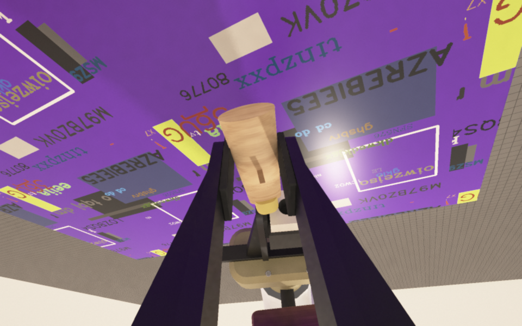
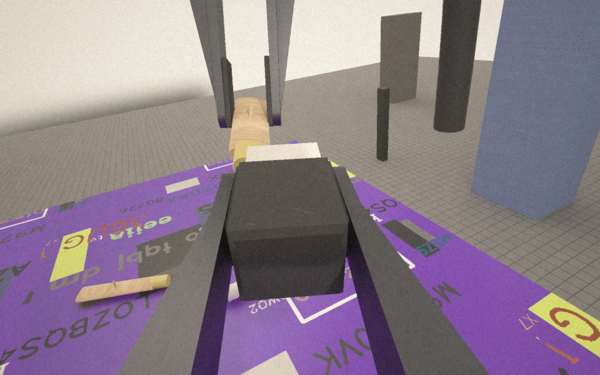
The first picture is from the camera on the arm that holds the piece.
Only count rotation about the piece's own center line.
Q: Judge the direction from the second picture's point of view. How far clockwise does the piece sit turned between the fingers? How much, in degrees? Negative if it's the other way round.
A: 8
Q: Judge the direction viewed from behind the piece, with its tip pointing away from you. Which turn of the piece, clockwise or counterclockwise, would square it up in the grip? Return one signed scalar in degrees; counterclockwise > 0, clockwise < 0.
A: -8
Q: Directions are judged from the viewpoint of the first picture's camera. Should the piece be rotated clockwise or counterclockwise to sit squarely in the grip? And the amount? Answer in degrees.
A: 8° clockwise
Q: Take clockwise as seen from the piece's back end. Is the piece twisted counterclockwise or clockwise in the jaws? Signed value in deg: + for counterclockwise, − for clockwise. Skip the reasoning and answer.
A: 8
